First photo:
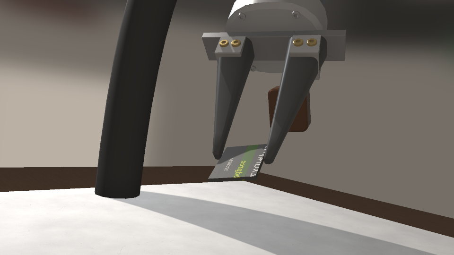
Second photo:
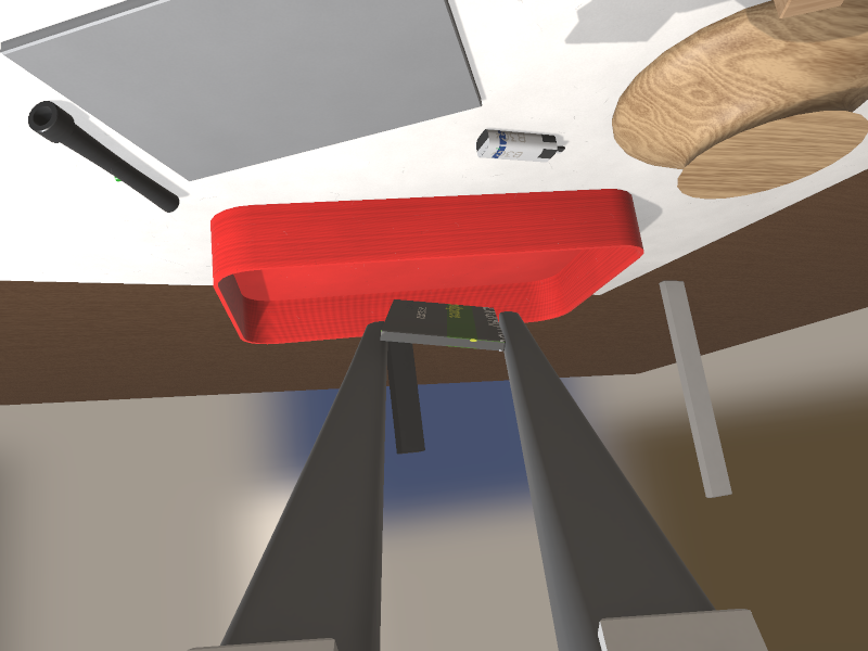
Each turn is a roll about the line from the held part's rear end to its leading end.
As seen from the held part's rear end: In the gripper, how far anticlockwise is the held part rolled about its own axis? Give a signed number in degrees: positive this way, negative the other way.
-9.4

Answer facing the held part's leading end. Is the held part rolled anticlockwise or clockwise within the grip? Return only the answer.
anticlockwise

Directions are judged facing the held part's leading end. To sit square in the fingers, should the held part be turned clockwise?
yes
